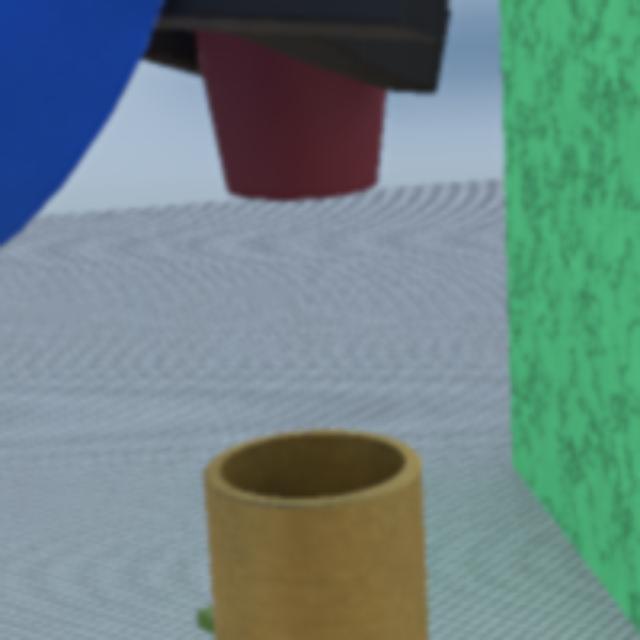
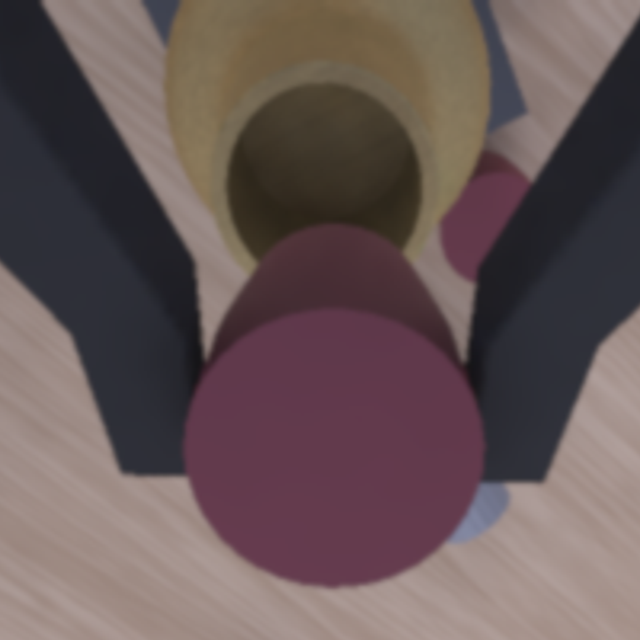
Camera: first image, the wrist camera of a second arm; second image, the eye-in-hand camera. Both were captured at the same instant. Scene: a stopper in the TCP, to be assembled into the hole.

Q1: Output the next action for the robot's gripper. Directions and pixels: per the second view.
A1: Move the stopper 1.5 mm left and 2.6 mm toward the camera. Then push it straight in.
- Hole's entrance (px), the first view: (312, 464)
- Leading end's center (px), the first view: (302, 185)
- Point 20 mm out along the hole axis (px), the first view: (304, 314)
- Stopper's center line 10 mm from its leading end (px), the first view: (297, 105)
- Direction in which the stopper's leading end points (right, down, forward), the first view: [0.05, 0.97, 0.25]
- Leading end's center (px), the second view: (335, 322)
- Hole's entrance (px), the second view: (324, 192)
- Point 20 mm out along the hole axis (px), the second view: (322, 245)
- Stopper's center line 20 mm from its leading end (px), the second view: (334, 405)
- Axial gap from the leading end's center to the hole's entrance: 35.9 mm
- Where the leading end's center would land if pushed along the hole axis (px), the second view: (336, 215)
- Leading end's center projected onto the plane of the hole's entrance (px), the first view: (317, 456)
